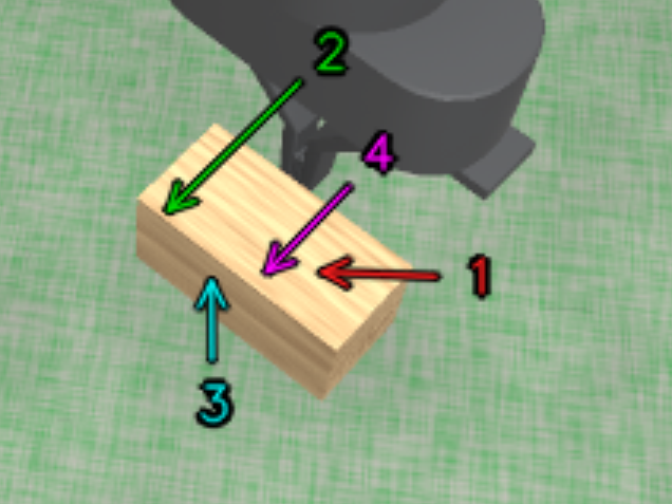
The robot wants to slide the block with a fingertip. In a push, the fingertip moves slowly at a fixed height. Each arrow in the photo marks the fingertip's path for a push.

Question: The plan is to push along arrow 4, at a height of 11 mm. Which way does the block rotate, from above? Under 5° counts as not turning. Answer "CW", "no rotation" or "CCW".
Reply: no rotation
